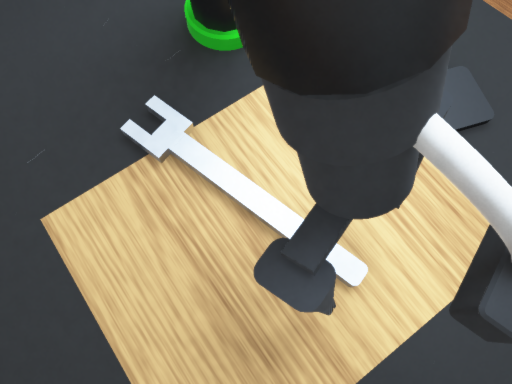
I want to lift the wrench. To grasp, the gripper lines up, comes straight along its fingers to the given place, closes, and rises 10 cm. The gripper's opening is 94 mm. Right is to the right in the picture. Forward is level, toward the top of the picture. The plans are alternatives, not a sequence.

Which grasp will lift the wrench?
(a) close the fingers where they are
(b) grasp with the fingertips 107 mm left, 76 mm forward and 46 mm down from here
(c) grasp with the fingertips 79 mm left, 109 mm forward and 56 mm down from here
(b)

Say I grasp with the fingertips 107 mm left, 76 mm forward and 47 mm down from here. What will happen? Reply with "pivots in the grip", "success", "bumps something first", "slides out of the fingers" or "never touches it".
success

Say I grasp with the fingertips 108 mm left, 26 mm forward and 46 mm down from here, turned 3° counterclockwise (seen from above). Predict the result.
A finger hits the wrench on the way in.

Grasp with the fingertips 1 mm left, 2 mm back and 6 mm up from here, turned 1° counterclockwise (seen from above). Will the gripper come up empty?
Yes.

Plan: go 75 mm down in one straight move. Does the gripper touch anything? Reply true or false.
true
